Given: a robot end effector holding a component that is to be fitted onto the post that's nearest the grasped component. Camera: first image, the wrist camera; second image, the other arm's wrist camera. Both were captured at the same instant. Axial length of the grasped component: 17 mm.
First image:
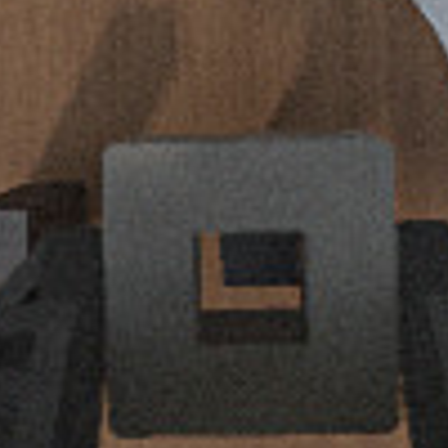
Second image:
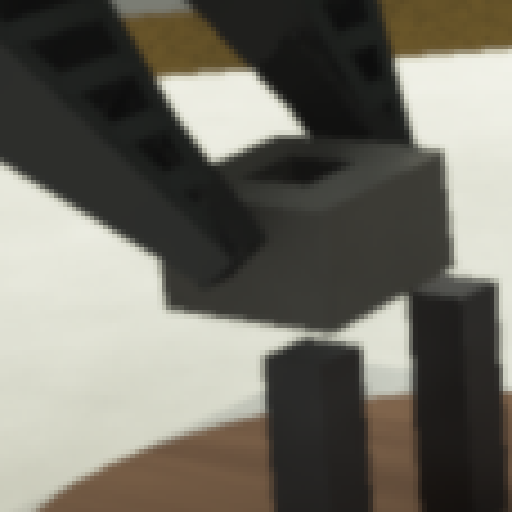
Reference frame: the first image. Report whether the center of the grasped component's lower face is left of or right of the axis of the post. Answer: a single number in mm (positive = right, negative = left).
-0.8
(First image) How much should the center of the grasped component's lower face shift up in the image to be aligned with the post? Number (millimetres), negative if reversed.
0.0
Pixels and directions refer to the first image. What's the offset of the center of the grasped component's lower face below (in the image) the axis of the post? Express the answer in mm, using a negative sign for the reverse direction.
0.0
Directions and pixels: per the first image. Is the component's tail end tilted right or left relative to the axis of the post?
right
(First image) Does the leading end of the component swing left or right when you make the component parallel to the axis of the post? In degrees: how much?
3° right
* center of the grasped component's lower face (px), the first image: (249, 259)
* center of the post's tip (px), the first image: (259, 247)
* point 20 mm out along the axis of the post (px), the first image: (251, 277)
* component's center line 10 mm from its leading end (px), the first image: (250, 275)
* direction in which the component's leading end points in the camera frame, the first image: [0.02, 0.03, 1.00]
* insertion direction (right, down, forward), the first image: [0.08, 0.03, 1.00]
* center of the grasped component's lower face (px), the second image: (311, 288)
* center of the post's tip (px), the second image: (312, 350)
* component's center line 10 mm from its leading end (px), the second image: (303, 219)
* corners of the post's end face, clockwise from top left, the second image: (261, 356), (305, 336), (362, 344), (319, 365)
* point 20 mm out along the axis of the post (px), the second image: (302, 210)
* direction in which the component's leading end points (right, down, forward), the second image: [0.09, 0.96, 0.26]
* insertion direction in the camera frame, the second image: [0.05, 0.98, 0.21]
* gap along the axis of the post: 8.8 mm
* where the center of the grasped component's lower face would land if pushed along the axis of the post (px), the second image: (315, 349)
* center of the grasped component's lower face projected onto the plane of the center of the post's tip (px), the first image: (253, 246)
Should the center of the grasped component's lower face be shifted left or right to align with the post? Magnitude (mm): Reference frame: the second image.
0.5 mm left
